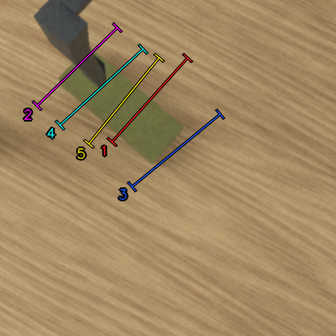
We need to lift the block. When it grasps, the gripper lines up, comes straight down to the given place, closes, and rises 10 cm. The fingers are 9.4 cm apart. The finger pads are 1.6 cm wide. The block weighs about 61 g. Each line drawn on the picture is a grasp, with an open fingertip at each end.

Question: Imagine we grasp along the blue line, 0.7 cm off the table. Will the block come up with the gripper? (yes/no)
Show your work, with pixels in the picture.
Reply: Open fingertips: [132, 186] and [220, 114]
Way in: clear.
The fingers overlap it by 1.1 cm from their tips.
They meet a corner or a slope.
That's too steep for friction to hold.
Answer: no
